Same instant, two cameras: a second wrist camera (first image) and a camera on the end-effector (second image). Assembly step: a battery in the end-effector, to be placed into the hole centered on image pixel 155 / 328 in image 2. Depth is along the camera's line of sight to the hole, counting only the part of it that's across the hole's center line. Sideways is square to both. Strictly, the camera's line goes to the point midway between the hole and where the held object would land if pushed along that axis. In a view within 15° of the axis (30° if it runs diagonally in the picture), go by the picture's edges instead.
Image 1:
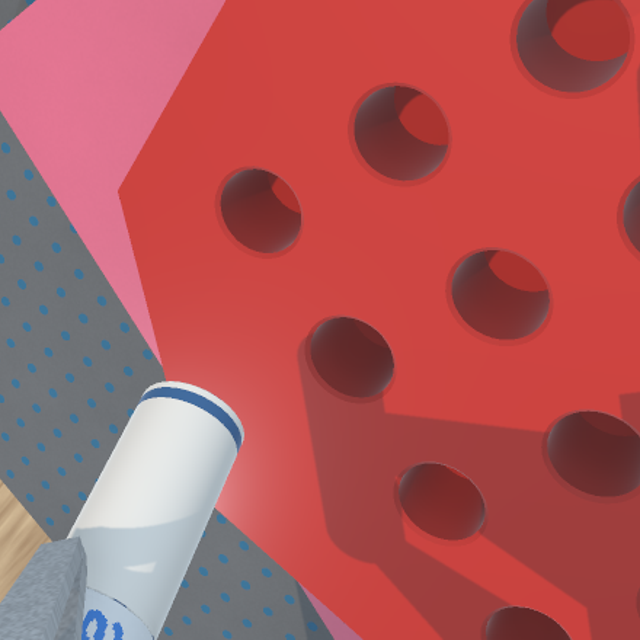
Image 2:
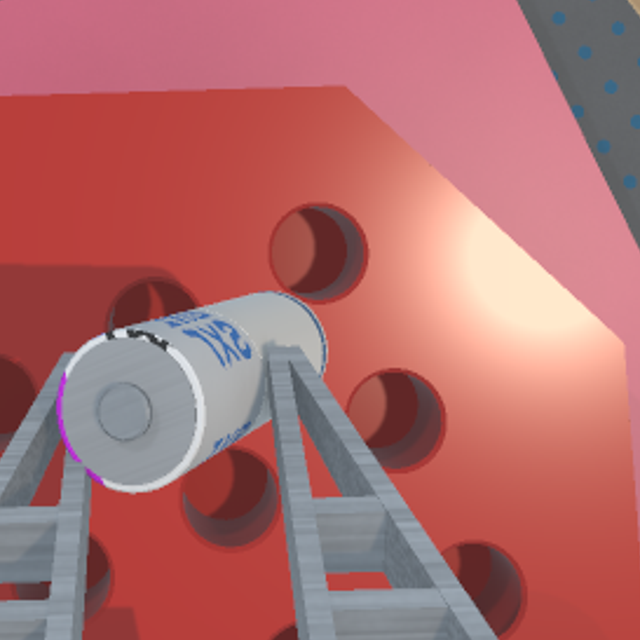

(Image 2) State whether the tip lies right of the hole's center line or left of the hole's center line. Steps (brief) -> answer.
Tip at (272,348), hole at (155,328)
Gap along the axis ≈ 45.6 mm
Pushed straight in, it lands at (247,320)
Its miss has a component of 91.8 px right
Scale that way ≈ 6.22 px/mm
Offset = 91.8 / 6.22 = 14.8 mm
So: right

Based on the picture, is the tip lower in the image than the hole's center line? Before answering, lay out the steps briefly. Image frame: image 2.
Tip at (272,348), hole at (155,328)
Gap along the axis ≈ 45.6 mm
Pushed straight in, it lands at (247,320)
Its miss has a component of 8.1 px up in the image
Scale that way ≈ 6.35 px/mm
Offset = 8.1 / 6.35 = 1.3 mm
So: no

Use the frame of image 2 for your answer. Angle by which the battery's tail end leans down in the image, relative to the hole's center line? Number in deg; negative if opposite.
1

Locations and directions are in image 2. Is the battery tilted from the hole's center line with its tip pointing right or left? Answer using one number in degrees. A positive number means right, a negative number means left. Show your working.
Tip at (272,348)
50 mm back along its center line: (127,411)
If it were straight, that would be at (323,405)
The difference has a component of 194.3 px left
At about 11.34 px/mm, that's 194.3 / 11.34 = 17.1 mm
Its tail end leans asin(17.1 / 50) = 20° that way, so its tip points right
So: 20
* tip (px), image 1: (193,416)
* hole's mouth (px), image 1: (349,359)
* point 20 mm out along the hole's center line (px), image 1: (301,419)
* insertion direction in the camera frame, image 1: [0.47, -0.34, 0.81]
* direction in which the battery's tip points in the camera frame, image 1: [0.36, -0.64, 0.68]
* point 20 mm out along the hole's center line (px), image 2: (155,340)
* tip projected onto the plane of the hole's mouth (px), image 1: (328,278)

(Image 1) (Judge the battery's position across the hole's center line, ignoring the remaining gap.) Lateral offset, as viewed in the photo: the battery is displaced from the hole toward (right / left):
Left

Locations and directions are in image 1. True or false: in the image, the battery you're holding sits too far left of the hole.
True

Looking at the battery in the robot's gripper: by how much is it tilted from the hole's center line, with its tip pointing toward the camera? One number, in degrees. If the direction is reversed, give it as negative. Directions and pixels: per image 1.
14

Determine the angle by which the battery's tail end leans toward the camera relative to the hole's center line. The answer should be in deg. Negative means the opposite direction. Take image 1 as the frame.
-14
